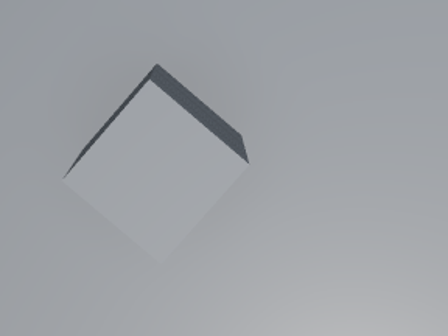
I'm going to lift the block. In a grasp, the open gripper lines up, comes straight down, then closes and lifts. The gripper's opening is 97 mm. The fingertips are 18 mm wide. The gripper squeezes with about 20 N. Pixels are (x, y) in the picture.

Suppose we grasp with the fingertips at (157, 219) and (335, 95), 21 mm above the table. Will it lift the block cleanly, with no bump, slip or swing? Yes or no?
No
